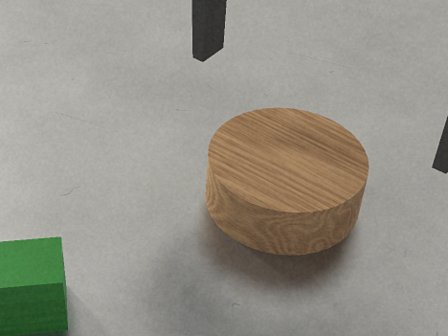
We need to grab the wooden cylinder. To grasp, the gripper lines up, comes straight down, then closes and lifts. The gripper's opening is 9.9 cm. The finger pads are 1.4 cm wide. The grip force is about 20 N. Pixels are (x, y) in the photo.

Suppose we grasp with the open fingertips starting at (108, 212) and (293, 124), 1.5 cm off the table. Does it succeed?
No
